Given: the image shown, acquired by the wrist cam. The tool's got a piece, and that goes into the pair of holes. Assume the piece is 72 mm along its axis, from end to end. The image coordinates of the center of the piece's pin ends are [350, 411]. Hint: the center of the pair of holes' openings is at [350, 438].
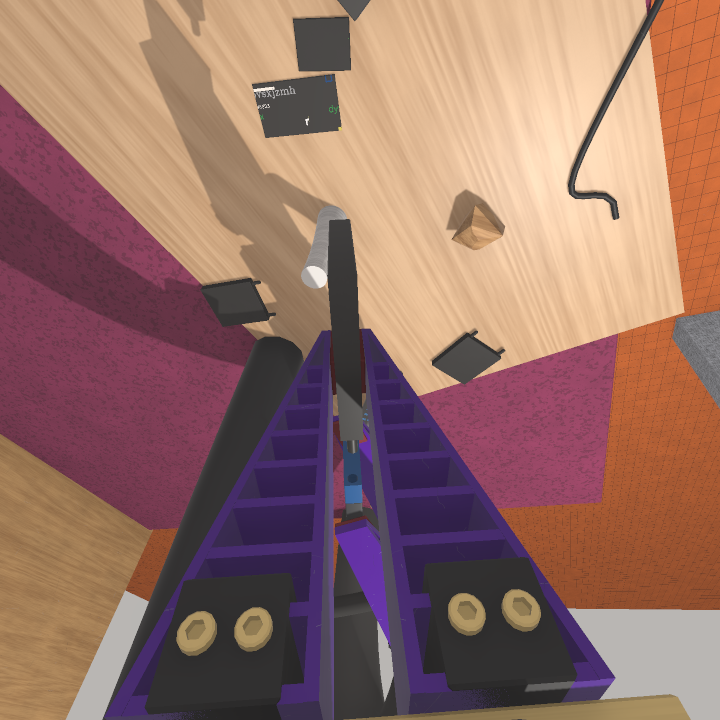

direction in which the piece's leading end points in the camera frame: [0.03, 0.83, 0.55]
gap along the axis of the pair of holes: 16 mm
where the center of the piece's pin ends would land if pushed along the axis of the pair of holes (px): [352, 438]
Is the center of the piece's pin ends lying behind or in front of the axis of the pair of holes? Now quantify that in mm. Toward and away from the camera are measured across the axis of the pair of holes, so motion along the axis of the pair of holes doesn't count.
0 mm
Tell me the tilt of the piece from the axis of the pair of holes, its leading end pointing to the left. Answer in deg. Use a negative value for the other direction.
0
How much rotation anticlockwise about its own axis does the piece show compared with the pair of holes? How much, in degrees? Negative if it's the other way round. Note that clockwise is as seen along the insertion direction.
0
